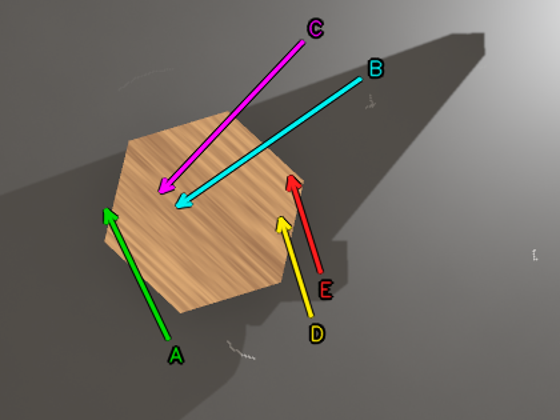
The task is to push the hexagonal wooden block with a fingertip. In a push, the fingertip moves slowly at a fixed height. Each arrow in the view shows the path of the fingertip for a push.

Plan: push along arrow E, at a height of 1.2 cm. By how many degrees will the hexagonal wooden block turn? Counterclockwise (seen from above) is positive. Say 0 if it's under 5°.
19
